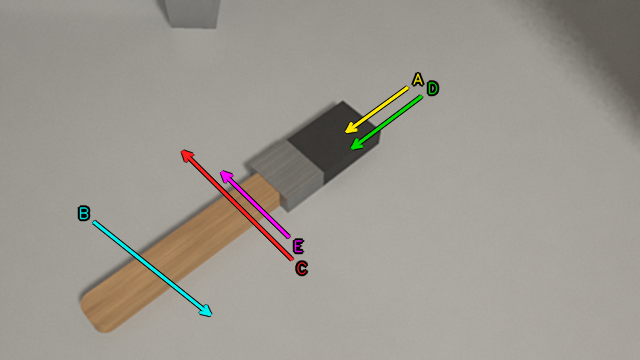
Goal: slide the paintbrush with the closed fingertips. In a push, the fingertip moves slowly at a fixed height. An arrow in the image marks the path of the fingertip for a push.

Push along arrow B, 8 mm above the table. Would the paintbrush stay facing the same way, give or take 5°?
No.
